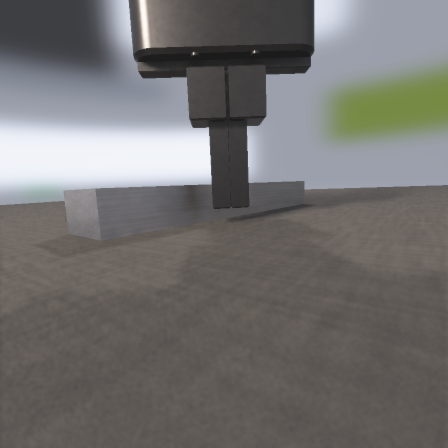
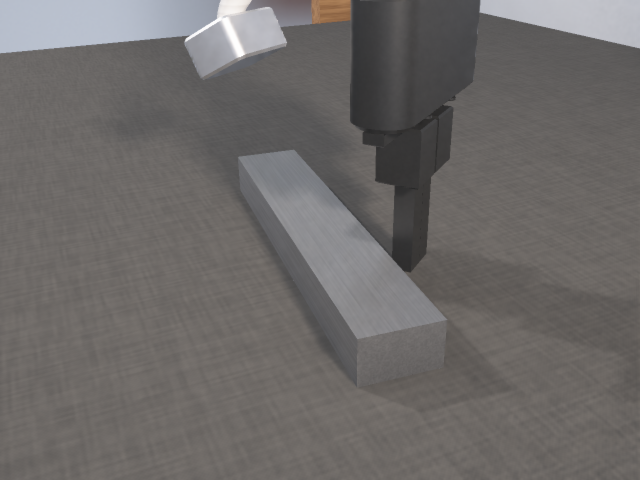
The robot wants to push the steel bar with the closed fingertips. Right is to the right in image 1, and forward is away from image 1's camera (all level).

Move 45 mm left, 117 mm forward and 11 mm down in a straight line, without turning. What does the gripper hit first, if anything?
The steel bar
